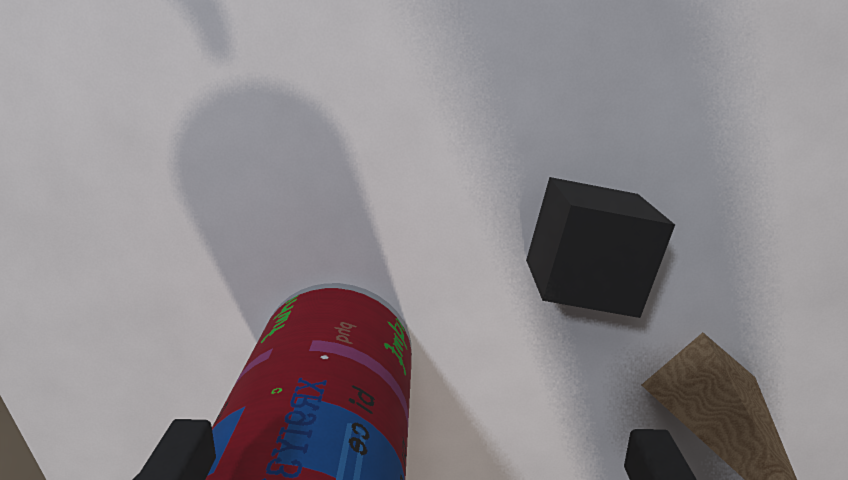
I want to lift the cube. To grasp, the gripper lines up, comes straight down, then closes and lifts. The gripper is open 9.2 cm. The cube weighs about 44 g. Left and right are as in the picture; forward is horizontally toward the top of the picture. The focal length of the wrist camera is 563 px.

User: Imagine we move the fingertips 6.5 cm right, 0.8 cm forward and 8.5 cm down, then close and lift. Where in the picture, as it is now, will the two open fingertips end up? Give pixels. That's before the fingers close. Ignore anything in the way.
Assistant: (478, 259) and (735, 264)

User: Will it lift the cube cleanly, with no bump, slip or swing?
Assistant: Yes.
